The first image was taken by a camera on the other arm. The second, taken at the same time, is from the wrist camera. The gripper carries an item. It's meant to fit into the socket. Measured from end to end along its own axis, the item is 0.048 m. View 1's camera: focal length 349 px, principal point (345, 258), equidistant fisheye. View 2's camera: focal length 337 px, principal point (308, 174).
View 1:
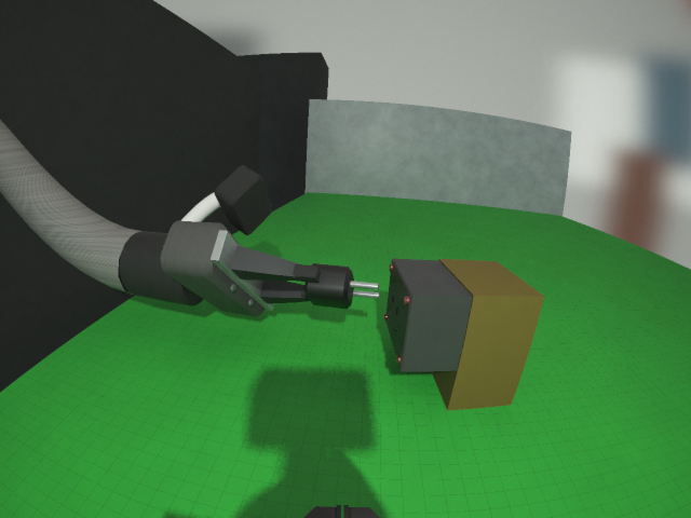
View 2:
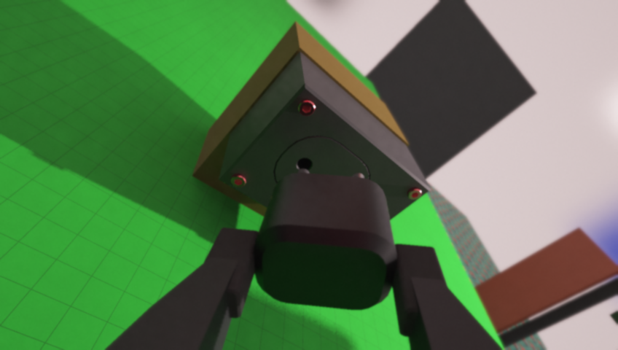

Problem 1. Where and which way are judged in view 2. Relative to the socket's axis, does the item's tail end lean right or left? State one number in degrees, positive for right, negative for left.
-8
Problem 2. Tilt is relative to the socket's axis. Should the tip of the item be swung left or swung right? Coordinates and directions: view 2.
It should be swung left.
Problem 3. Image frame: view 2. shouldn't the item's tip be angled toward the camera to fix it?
yes
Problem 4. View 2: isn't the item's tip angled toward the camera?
no
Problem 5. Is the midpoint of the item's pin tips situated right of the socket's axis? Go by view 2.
Yes
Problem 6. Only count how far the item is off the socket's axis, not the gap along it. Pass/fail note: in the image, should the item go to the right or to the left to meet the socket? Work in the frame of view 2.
To the left
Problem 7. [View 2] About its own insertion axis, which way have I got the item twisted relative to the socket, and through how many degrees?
Counterclockwise, through 40 degrees.
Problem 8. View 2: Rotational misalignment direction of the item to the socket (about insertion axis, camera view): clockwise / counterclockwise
counterclockwise
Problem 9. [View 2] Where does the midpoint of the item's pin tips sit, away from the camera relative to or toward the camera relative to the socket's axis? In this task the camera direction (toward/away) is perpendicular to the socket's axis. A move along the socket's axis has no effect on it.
Toward
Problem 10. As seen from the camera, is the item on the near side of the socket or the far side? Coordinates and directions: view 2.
near
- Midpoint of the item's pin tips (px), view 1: (379, 291)
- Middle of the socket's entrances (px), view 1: (394, 304)
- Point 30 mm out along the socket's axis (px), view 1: (350, 303)
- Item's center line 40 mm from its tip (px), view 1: (320, 285)
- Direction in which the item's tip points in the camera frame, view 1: [0.98, 0.09, -0.16]
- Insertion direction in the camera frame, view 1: [1.00, 0.04, 0.04]
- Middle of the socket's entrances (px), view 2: (322, 177)
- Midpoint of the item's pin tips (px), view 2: (330, 175)
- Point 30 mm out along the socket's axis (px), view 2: (332, 233)
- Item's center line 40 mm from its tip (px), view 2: (324, 254)
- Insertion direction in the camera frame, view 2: [-0.07, -0.59, 0.81]
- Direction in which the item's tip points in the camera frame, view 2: [0.09, -0.48, 0.87]
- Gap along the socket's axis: 10.7 mm
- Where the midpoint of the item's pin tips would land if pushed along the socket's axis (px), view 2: (327, 158)
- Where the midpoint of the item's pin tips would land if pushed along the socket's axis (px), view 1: (394, 292)
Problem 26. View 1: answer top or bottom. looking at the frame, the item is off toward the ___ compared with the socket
top
